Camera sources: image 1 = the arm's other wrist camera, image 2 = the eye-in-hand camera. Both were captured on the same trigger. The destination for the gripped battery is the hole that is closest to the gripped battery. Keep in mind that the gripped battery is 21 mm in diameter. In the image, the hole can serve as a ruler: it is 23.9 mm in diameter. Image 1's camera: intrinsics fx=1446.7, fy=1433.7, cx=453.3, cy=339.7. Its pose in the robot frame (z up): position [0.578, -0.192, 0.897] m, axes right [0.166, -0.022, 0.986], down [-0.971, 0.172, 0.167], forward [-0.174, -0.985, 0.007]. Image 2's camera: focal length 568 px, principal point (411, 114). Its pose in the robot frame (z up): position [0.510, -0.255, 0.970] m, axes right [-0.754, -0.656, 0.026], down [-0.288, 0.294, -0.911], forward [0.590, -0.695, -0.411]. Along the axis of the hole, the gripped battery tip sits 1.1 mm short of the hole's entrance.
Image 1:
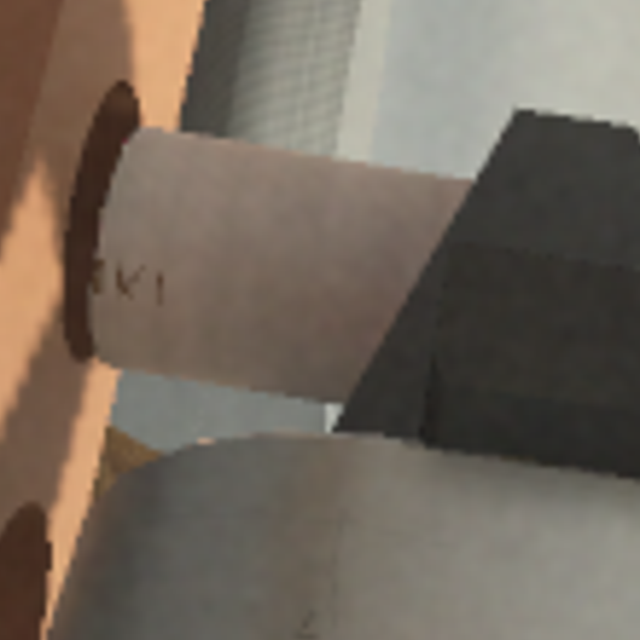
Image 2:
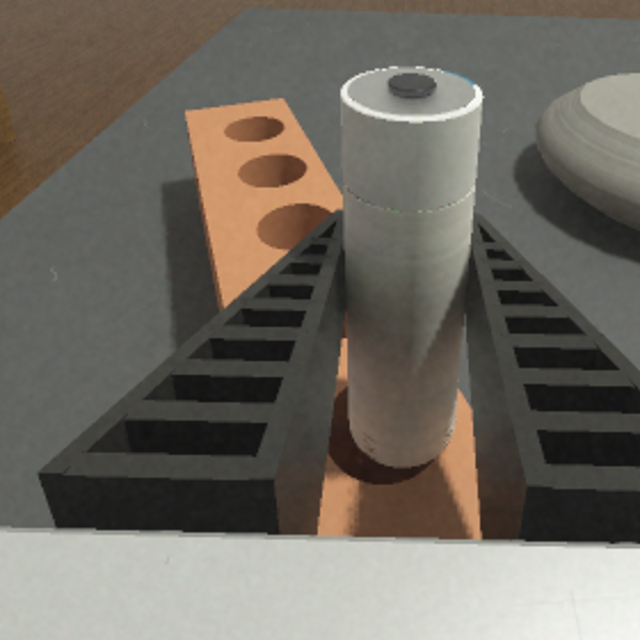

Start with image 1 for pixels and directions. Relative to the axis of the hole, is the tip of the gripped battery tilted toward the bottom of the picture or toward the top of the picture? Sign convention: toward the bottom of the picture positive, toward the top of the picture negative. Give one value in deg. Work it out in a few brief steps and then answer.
Tip at (123, 246)
20 mm back along its center line: (354, 284)
If it were straight, that would be at (354, 284)
The difference has a component of 0.0 px toward the top of the picture
At about 11.58 px/mm, that's 0.0 / 11.58 = 0.0 mm
Its tail end leans asin(0.0 / 20) = 0° that way
Answer: 0
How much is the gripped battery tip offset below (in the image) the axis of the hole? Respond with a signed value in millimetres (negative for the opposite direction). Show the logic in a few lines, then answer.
Tip at (123, 246), hole at (105, 222)
Gap along the axis ≈ 1.1 mm
Pushed straight in, it lands at (111, 243)
Its miss has a component of 20.3 px toward the bottom of the picture
Scale that way ≈ 11.76 px/mm
Offset = 20.3 / 11.76 = 1.7 mm
Answer: 1.7
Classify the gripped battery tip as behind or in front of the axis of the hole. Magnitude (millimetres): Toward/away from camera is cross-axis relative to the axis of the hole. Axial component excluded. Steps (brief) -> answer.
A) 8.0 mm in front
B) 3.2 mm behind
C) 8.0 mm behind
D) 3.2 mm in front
Image 1: tip at (123, 246), hole at (105, 222)
Image 2: tip at (402, 417), hole at (384, 424)
Let g be the gap along the axis, d the offset away from image 1's camera, and s the offset downward in image 1
s ≈ 1.7 mm
In image 1 it looks 1.8 mm out along the axis: 0.97 g + 0.24 d = 1.8
In image 2 it looks 3.6 mm across the axis (right is positive): 0.78 d + 0.63 s = 3.6
Solving: g = 1.1 mm, d = 3.2 mm
Answer: B
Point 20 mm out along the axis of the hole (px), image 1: (342, 262)
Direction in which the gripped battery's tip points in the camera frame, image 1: [-0.99, -0.17, -0.01]
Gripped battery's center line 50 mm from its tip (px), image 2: (408, 203)
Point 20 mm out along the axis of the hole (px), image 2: (384, 349)
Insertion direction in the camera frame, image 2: [-0.03, 0.91, 0.41]
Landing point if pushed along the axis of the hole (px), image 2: (402, 421)
